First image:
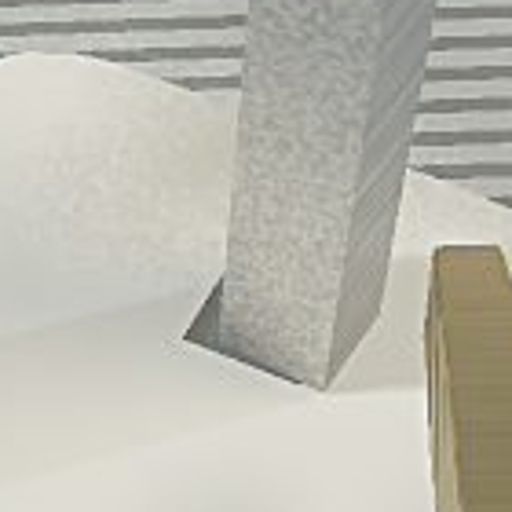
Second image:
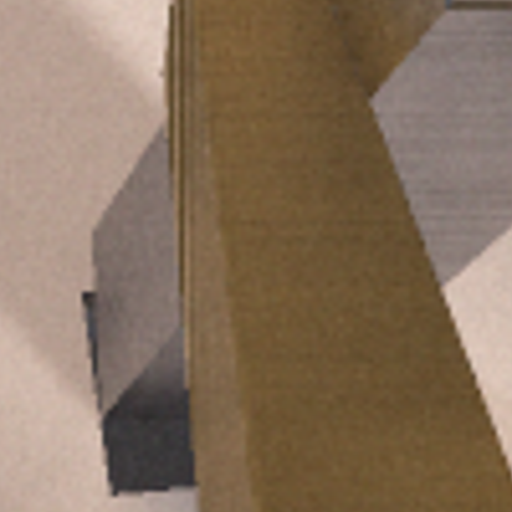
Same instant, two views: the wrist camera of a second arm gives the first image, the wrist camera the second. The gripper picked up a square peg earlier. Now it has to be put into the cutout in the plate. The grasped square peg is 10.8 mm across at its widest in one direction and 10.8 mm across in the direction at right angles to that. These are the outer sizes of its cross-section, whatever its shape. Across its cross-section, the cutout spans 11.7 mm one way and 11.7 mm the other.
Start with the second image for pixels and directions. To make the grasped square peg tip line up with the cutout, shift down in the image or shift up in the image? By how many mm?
3.2 mm down
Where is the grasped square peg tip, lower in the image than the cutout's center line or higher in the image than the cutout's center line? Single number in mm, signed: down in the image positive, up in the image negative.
-3.2
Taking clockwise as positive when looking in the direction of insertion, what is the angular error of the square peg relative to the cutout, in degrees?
5.6°
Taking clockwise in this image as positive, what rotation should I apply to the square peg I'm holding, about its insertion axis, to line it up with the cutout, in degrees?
-5.6°
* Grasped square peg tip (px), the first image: (299, 329)
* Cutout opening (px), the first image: (266, 317)
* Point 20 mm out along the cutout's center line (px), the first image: (284, 166)
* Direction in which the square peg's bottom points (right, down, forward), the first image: [0.00, 0.62, 0.78]
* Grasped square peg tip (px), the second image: (191, 326)
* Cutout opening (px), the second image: (198, 383)
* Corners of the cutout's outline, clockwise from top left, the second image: (81, 291), (285, 271), (318, 475), (110, 495)
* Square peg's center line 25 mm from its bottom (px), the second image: (281, 221)
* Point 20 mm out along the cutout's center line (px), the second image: (269, 307)
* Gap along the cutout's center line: 0.1 mm
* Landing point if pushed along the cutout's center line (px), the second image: (190, 326)
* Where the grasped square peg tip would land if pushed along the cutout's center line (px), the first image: (299, 330)
